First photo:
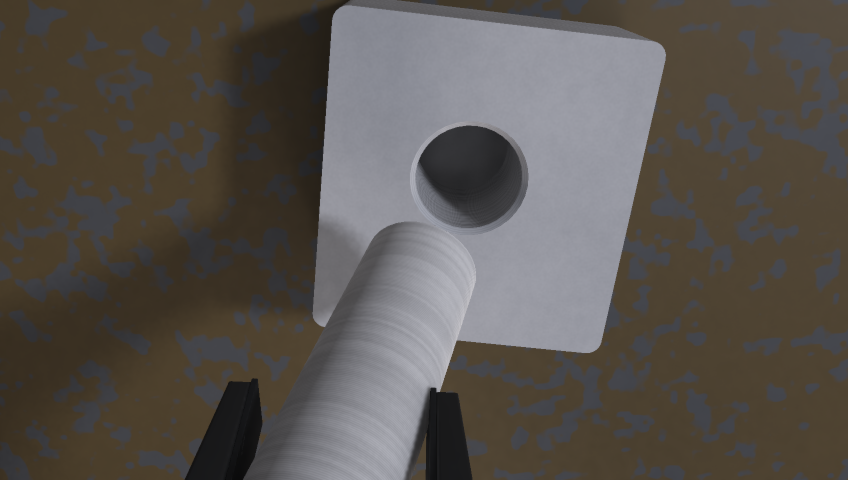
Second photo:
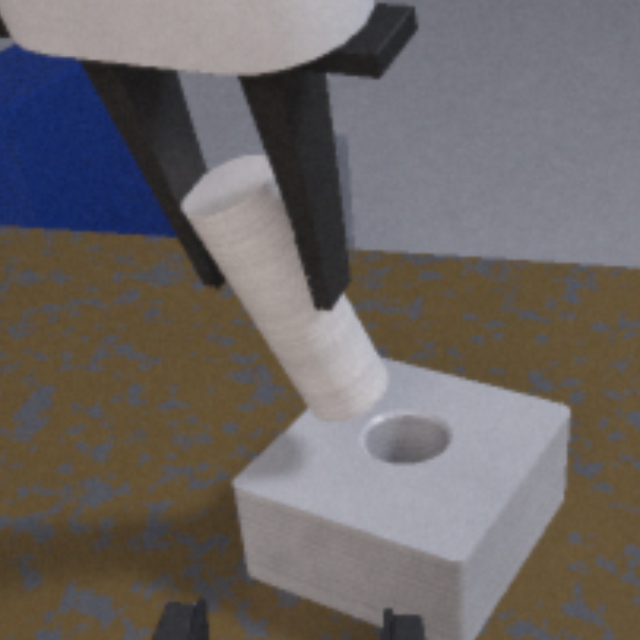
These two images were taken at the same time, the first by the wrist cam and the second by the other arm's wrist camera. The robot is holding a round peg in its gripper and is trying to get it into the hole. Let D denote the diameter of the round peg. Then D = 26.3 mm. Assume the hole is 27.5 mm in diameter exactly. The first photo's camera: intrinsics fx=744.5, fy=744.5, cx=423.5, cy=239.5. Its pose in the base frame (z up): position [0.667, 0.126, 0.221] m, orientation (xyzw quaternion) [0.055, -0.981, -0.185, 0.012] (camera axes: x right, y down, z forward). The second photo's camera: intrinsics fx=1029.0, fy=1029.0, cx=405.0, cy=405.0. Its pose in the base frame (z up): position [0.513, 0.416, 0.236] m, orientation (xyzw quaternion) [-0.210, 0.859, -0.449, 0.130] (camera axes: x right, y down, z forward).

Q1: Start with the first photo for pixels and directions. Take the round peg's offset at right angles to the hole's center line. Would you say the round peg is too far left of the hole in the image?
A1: Yes

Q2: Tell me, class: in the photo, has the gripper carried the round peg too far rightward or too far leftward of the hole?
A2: It has carried it too far leftward.

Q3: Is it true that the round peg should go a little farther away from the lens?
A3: No

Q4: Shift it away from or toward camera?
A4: Toward

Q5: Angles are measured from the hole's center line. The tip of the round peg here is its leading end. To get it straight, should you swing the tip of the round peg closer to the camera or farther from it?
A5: farther

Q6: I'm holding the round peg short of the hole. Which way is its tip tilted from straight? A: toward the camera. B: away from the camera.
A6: A
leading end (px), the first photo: (420, 268)
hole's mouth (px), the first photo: (469, 179)
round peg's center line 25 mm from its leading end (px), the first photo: (389, 341)
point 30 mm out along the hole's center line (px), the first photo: (477, 219)
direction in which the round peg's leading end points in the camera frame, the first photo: [0.26, -0.58, 0.77]
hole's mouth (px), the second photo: (406, 435)
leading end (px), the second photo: (348, 390)
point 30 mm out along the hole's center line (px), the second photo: (402, 357)
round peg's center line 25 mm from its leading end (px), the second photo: (314, 332)
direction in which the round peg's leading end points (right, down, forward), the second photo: [0.37, 0.68, 0.64]
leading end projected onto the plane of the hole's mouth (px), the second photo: (353, 453)
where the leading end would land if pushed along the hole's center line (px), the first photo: (421, 231)
